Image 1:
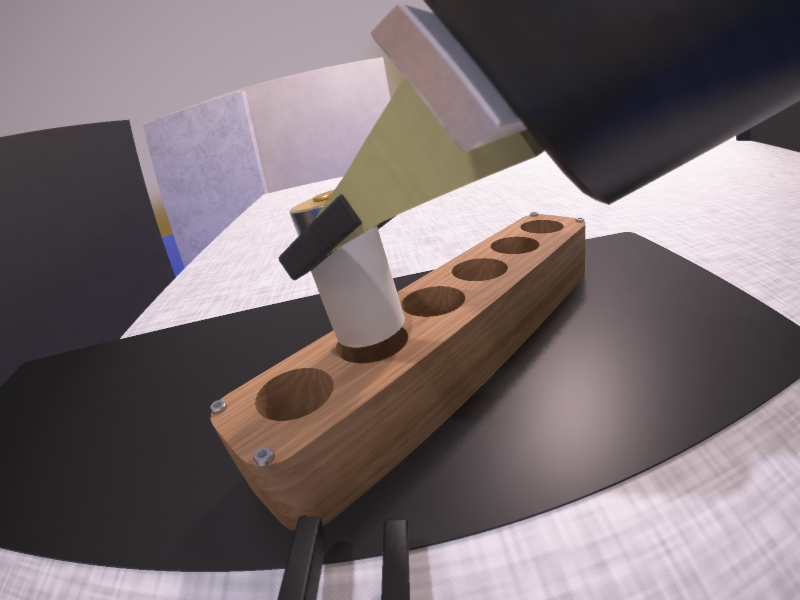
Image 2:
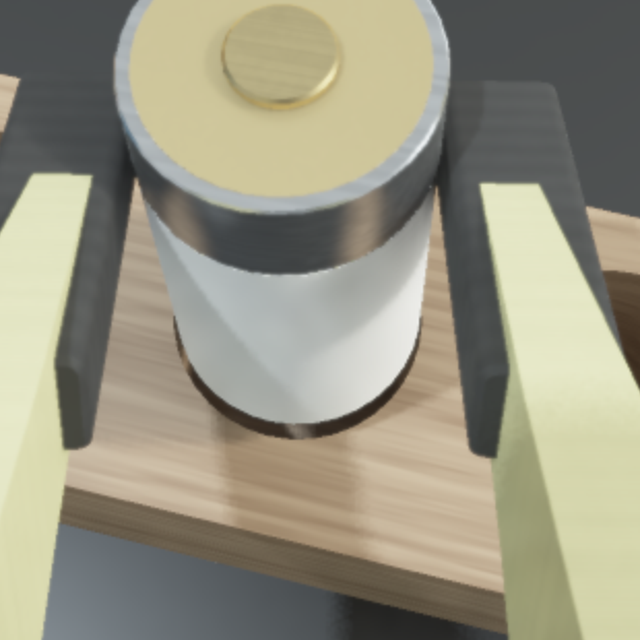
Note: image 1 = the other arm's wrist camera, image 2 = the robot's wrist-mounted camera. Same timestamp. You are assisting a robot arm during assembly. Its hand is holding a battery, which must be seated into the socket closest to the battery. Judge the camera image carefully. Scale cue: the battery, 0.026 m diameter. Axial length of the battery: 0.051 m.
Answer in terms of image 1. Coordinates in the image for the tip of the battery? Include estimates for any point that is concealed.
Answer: (370,327)
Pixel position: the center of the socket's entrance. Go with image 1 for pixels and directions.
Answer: (371,341)
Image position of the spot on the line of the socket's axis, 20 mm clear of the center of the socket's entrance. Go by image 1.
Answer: (360,294)
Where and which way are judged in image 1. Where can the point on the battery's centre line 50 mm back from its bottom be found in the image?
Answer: (326,197)
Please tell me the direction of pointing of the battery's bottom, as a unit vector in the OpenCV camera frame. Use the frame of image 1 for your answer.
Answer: [0.26, 0.87, 0.42]
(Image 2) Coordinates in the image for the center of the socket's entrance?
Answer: (298,315)
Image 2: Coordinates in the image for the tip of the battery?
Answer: (298,307)
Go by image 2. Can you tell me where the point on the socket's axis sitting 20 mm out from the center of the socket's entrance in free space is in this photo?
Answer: (301,257)
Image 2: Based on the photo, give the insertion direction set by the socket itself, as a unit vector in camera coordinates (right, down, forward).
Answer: [-0.02, 0.40, 0.92]
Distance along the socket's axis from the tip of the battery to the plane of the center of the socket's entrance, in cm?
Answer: 0.62 cm
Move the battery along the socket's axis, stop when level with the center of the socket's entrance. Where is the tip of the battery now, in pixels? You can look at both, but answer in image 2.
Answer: (297,323)
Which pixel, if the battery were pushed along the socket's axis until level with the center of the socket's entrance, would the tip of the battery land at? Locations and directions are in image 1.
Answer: (373,341)
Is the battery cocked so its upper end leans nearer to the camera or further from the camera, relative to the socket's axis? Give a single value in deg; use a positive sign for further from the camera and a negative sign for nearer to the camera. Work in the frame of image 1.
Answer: 1.6
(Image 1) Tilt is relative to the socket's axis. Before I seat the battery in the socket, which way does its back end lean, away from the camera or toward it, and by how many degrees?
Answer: Away from the camera, by 1.6 degrees.
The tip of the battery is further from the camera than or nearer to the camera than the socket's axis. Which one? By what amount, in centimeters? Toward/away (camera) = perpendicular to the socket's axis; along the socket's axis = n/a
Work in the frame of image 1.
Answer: nearer, 0.07 cm
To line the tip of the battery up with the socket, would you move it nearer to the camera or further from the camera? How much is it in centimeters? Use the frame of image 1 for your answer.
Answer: further, 0.07 cm
